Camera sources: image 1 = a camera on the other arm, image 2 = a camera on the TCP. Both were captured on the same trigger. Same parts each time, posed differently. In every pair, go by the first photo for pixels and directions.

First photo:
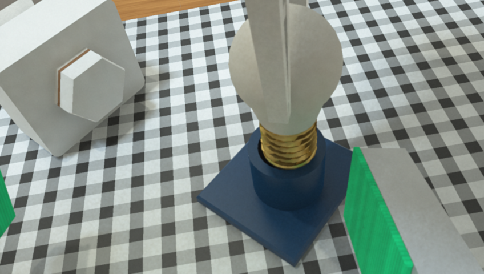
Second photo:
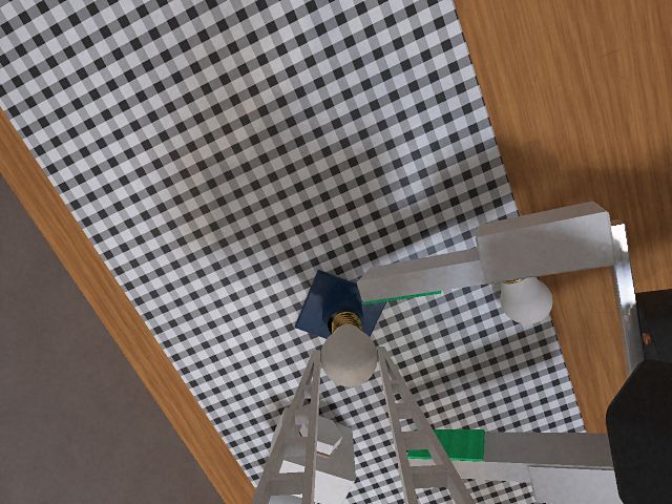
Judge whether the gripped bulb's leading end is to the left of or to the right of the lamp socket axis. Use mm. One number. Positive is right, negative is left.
1

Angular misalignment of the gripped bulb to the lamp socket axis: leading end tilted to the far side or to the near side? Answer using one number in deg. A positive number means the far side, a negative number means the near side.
0

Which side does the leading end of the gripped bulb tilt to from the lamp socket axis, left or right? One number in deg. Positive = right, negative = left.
0

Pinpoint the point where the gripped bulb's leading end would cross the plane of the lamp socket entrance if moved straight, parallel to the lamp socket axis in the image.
(289, 150)

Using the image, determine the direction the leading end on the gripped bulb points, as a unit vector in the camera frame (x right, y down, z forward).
[0.11, 0.63, 0.77]

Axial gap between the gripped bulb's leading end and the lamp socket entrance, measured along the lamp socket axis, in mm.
1 mm

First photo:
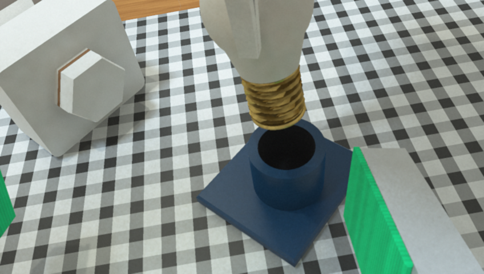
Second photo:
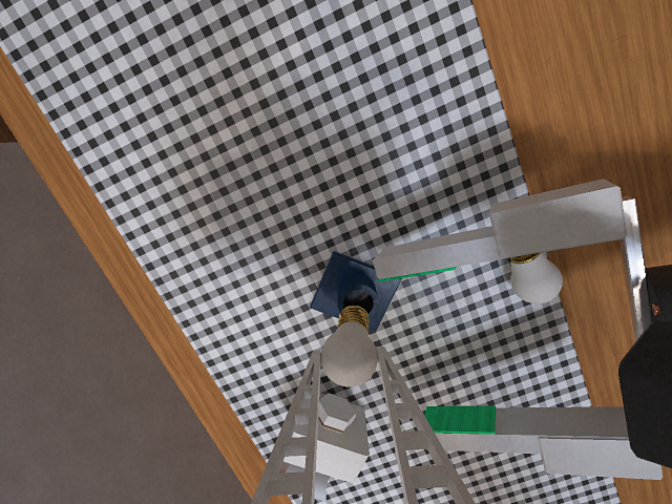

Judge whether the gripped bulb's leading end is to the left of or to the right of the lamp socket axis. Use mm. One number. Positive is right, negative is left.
-2

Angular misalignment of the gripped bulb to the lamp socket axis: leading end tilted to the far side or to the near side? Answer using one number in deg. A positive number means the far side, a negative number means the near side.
-9

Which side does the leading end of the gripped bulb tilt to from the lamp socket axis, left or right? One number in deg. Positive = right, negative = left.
6

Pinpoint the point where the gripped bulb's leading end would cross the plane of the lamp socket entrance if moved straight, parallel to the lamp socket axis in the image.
(280, 137)

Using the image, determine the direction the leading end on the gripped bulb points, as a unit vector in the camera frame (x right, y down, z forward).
[0.21, 0.73, 0.65]

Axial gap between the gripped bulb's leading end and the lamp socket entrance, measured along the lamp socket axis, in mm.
12 mm

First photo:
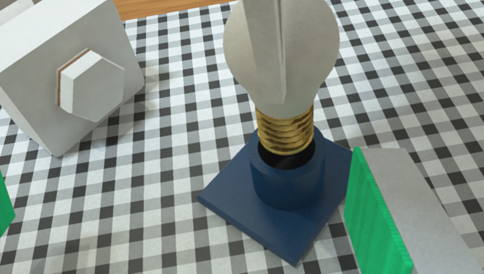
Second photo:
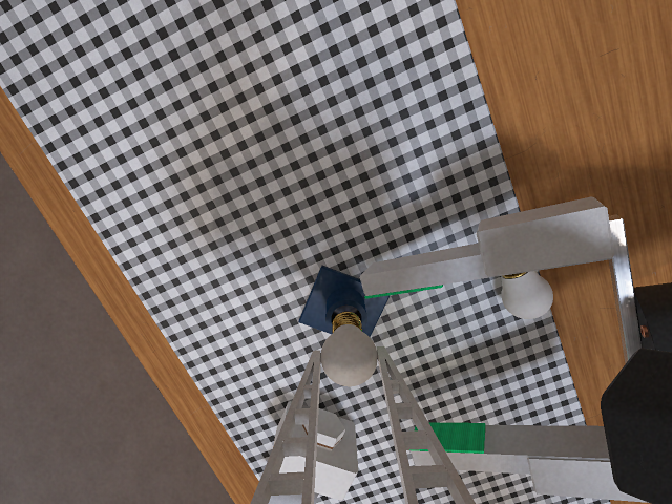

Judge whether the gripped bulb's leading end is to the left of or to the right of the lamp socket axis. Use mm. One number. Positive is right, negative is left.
0

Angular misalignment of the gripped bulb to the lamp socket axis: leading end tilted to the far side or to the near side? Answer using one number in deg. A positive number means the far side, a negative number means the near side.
0

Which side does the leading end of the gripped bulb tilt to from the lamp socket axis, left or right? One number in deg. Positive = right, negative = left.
0

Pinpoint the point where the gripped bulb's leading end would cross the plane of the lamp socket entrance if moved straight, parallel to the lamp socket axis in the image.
(286, 146)

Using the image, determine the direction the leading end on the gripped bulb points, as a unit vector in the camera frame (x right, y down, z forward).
[0.11, 0.63, 0.77]

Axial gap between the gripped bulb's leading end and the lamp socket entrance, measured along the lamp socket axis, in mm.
6 mm

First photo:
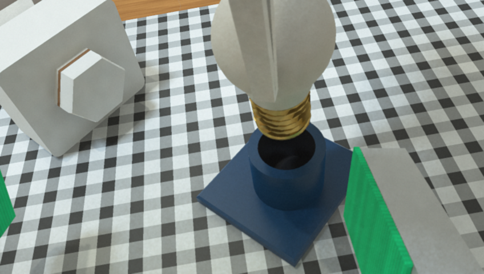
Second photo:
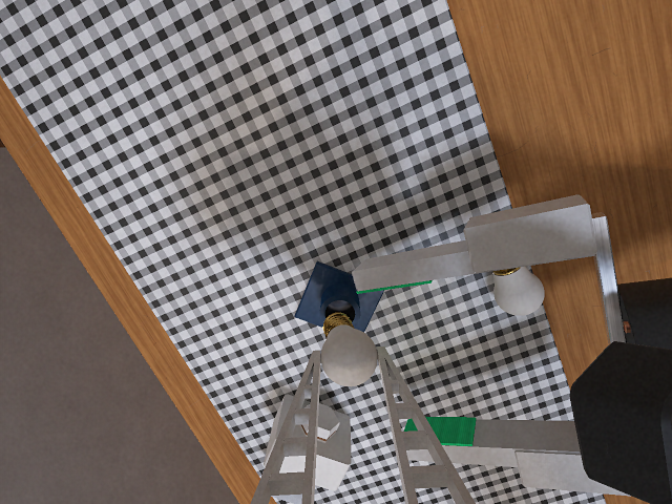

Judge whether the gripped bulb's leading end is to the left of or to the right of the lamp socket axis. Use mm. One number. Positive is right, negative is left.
-1

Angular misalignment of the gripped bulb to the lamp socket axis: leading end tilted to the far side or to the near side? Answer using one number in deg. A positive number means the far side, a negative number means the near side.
10

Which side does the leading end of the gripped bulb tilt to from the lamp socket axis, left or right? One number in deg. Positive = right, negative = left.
2

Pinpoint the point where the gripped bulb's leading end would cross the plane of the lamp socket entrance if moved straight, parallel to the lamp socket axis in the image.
(284, 141)

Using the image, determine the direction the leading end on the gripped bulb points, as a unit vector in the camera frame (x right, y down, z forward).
[0.14, 0.48, 0.87]

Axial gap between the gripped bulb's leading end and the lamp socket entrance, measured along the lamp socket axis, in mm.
12 mm

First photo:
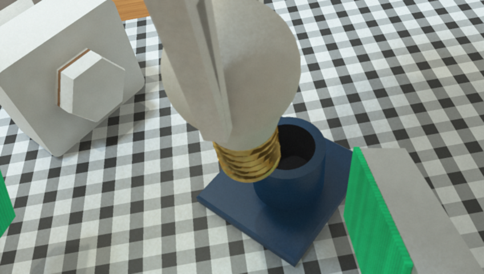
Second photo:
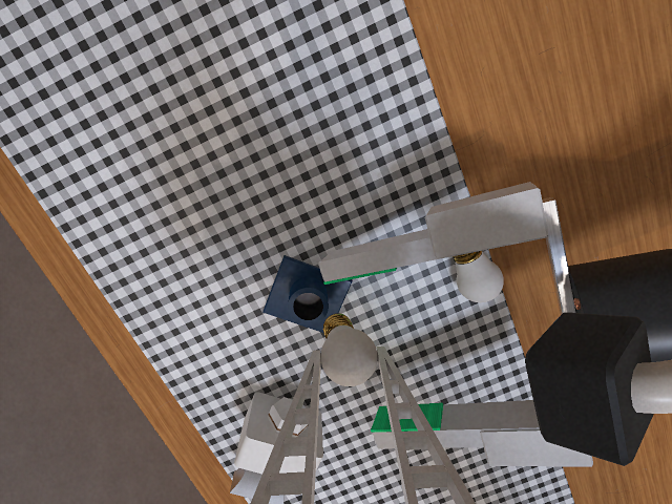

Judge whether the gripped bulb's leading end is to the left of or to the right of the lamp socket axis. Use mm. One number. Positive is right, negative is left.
-11

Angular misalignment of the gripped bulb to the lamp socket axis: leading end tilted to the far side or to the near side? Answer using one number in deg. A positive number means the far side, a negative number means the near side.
6

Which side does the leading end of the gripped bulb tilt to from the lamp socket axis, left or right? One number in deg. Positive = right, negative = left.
1

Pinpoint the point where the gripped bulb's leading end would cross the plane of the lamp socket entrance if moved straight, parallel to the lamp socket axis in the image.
(254, 186)

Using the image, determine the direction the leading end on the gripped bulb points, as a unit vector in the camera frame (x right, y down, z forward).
[0.12, 0.54, 0.83]

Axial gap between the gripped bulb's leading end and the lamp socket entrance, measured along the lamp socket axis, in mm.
15 mm
